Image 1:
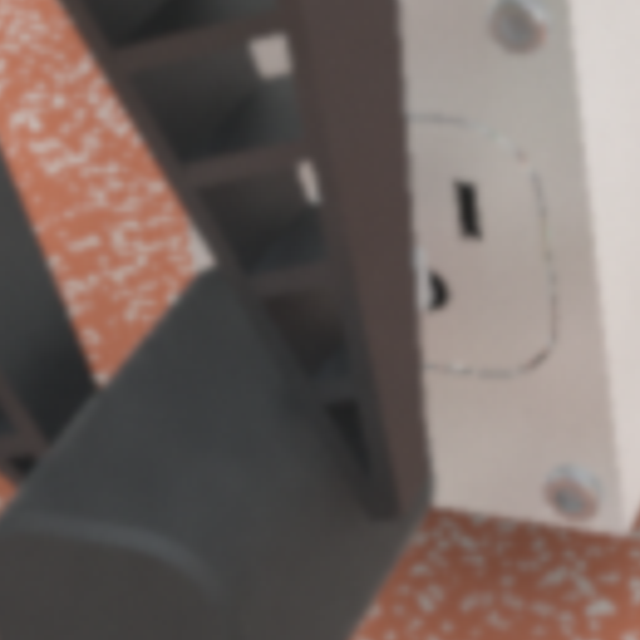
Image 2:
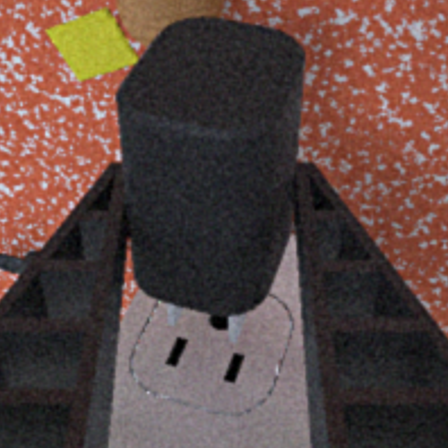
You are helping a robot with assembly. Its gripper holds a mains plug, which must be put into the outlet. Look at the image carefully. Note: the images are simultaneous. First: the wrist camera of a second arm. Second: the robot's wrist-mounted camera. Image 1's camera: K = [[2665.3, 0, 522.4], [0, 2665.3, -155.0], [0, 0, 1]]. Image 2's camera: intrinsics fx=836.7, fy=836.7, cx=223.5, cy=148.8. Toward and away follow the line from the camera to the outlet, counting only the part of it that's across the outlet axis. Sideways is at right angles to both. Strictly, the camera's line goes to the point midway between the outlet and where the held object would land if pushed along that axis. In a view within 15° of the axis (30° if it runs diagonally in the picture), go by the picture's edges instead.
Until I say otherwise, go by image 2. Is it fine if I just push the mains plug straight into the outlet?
Yes. It's lined up and straight, so guide it straight in.
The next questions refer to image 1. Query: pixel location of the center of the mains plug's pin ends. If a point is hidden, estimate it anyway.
(372, 306)
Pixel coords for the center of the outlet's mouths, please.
(419, 244)
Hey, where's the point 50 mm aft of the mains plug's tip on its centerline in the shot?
(154, 616)
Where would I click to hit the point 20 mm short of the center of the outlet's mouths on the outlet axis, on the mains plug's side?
(346, 348)
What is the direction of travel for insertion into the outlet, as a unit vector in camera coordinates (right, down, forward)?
[0.35, -0.41, 0.84]
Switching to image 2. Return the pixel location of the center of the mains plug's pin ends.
(215, 303)
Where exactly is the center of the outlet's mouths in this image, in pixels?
(213, 340)
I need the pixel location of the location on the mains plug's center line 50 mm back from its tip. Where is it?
(213, 107)
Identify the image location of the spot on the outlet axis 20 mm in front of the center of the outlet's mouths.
(212, 277)
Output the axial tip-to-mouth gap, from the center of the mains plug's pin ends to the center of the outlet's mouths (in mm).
12.1 mm
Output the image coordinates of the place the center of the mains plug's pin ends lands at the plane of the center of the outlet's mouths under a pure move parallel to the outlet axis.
(215, 340)
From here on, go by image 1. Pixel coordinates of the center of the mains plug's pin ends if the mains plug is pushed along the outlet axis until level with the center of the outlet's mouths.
(416, 245)
